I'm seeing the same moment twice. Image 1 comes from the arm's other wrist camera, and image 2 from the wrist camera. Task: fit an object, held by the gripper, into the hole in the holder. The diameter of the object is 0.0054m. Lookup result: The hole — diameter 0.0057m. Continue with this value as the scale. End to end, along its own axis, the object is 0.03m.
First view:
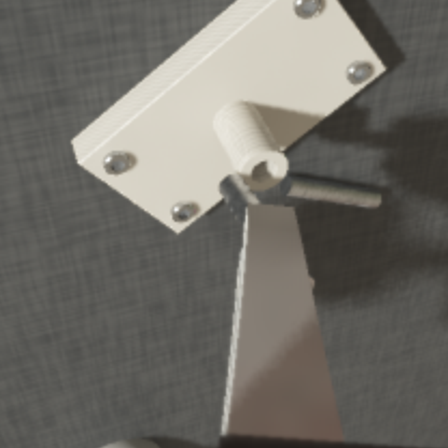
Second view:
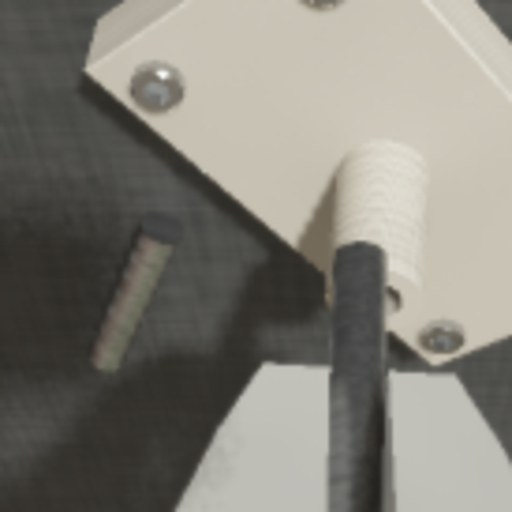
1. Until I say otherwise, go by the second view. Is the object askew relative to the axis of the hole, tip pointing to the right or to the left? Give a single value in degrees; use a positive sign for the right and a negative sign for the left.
-2
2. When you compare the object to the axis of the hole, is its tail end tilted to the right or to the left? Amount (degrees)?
2° right
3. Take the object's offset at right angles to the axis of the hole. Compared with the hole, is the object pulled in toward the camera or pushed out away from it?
Pulled in
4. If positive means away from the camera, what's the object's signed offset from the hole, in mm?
-7.0 mm
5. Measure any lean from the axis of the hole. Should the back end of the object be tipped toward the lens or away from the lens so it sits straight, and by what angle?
Toward the lens, 5°
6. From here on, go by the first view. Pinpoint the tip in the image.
[230, 184]
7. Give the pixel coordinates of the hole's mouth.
[264, 171]
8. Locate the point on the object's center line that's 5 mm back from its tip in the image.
[241, 200]
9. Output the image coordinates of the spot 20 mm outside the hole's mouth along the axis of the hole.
[301, 240]
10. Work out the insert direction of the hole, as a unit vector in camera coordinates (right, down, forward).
[-0.34, -0.64, 0.69]
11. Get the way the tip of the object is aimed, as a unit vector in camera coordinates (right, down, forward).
[-0.43, -0.60, 0.67]
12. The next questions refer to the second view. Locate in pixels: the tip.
[361, 257]
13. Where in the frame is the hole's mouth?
[375, 300]
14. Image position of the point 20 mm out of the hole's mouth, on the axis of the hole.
[364, 466]
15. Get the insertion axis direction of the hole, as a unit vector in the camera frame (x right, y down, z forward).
[0.07, -0.83, 0.56]
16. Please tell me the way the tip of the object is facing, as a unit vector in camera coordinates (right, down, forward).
[0.04, -0.88, 0.48]
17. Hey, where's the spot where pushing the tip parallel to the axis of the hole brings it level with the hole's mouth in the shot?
[361, 254]
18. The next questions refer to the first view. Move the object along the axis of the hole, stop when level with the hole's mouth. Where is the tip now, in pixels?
[230, 183]
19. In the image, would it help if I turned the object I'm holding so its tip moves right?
Yes
